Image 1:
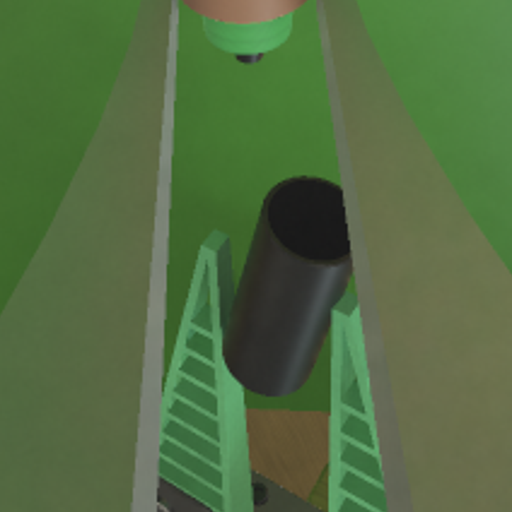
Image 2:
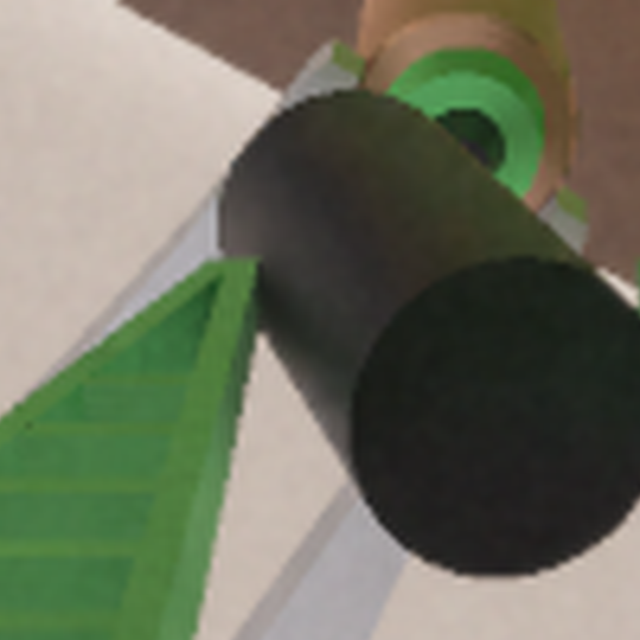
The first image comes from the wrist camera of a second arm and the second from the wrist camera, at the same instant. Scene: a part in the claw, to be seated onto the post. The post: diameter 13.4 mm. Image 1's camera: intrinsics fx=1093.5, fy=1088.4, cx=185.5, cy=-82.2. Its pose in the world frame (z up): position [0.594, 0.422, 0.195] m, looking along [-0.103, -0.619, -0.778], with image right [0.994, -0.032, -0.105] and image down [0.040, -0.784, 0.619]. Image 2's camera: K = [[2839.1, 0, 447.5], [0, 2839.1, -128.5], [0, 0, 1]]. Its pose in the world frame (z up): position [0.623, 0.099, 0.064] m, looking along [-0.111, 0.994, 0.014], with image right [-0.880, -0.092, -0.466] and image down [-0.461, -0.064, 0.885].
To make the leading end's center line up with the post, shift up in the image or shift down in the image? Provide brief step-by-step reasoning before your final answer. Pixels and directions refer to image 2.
Leading end at (346, 217), post at (463, 164)
Gap along the axis ≈ 33.2 mm
Pushed straight on, it lands at (361, 104)
Its miss has a component of 60.0 px up in the image
Scale that way ≈ 12.92 px/mm
Offset = 60.0 / 12.92 = 4.6 mm
=> down
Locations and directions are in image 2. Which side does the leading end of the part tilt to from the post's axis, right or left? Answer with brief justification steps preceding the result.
Leading end at (346, 217)
30 mm back along its center line: (461, 357)
If it were straight, that would be at (326, 361)
The difference has a component of 134.5 px right
At about 18.62 px/mm, that's 134.5 / 18.62 = 7.2 mm
Its tail end leans asin(7.2 / 30) = 14° that way, so its leading end points left
=> left
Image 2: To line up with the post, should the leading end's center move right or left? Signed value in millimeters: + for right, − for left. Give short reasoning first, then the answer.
Leading end at (346, 217), post at (463, 164)
Gap along the axis ≈ 33.2 mm
Pushed straight on, it lands at (361, 104)
Its miss has a component of 101.3 px left
Scale that way ≈ 13.21 px/mm
Offset = 101.3 / 13.21 = 7.7 mm
=> 7.7
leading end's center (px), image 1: (314, 219)
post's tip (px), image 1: (249, 54)
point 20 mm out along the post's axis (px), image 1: (254, 158)
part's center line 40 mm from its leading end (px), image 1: (268, 349)
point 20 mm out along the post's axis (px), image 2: (464, 234)
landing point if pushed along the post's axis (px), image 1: (313, 53)
